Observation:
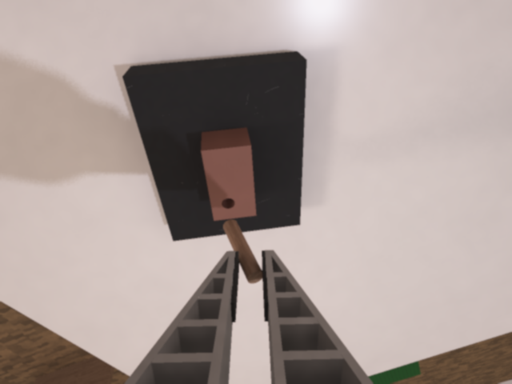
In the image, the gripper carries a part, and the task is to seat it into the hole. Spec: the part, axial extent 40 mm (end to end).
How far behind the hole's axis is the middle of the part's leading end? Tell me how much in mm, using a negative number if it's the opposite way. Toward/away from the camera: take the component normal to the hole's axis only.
-3

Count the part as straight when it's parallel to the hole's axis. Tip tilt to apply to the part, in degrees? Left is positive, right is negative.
-14.5°

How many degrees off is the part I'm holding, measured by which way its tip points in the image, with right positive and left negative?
-14.5°

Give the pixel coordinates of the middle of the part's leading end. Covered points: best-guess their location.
[230, 225]

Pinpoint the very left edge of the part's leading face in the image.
[223, 227]

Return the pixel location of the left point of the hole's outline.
[221, 204]

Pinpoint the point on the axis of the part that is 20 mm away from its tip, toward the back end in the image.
[241, 248]

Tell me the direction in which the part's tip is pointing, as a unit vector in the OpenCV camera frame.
[-0.37, -0.54, 0.76]

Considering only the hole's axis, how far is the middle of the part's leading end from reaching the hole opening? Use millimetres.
24 mm

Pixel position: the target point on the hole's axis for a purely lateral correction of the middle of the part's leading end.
[230, 229]

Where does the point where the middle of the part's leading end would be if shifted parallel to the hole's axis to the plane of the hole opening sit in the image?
[227, 199]
